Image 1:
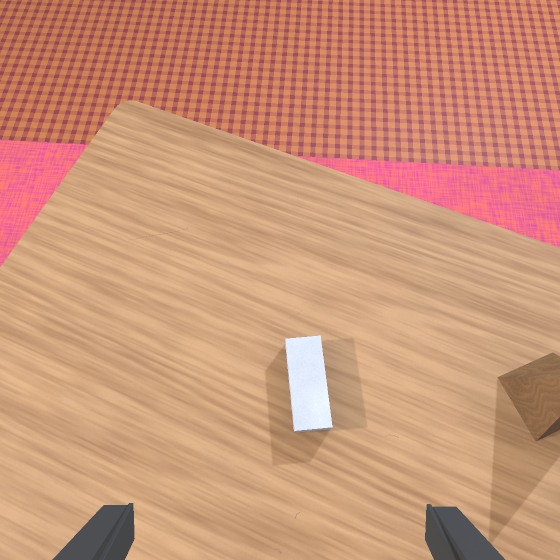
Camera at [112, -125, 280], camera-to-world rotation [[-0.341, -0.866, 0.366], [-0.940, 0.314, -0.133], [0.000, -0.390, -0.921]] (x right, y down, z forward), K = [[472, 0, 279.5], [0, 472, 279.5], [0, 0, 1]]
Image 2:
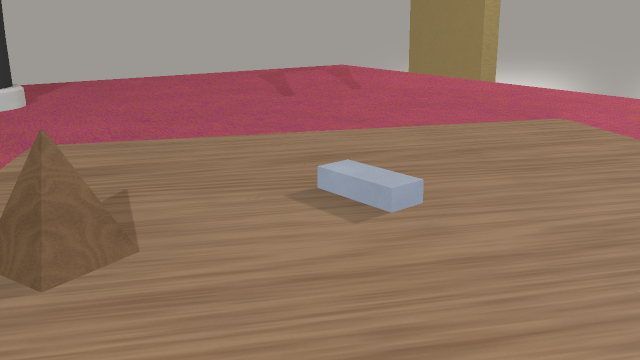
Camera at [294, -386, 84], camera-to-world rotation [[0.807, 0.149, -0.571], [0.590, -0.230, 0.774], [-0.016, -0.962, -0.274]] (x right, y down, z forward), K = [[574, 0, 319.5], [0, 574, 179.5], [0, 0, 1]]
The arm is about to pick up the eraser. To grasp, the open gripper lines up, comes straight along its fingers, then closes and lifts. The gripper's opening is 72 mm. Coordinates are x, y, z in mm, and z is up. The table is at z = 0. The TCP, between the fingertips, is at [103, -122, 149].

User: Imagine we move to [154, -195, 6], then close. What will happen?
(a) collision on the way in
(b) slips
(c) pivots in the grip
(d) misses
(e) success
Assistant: a

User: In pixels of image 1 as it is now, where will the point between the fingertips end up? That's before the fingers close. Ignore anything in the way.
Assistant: [367, 361]

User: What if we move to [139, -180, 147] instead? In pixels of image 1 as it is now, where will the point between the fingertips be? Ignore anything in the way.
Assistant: [422, 316]

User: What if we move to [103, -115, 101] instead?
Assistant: [262, 516]

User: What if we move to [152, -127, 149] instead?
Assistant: [239, 331]

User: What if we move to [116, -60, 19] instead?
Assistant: [153, 518]
